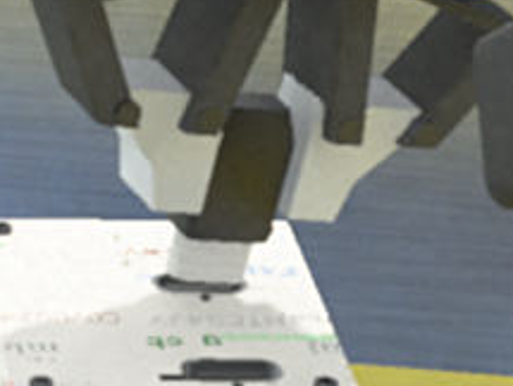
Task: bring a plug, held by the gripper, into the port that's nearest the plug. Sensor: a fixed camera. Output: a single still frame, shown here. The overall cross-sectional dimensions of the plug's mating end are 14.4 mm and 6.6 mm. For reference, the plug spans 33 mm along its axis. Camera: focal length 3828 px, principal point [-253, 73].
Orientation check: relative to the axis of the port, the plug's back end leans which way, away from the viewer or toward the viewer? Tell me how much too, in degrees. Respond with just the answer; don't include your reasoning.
2° away
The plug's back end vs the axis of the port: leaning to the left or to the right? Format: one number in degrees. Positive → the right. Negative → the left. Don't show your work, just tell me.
+10
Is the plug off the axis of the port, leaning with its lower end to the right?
No
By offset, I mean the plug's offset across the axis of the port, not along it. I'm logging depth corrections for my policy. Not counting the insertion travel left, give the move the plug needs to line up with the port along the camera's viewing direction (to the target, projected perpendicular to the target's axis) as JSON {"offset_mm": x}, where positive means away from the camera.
{"offset_mm": 2.4}
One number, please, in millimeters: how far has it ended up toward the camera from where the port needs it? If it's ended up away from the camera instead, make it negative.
+2.4 mm
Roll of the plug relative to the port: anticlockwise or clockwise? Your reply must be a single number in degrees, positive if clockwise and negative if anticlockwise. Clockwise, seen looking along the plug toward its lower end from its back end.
-16
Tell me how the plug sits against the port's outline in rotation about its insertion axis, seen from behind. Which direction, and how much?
Counterclockwise, 16 degrees
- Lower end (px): [203, 274]
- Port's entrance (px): [199, 283]
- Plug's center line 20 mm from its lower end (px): [232, 168]
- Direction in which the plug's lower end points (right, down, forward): [-0.21, 0.92, 0.35]
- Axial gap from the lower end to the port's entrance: 2.8 mm
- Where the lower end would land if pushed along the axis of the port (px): [202, 289]
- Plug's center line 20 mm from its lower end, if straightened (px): [211, 166]
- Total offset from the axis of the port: 2.5 mm
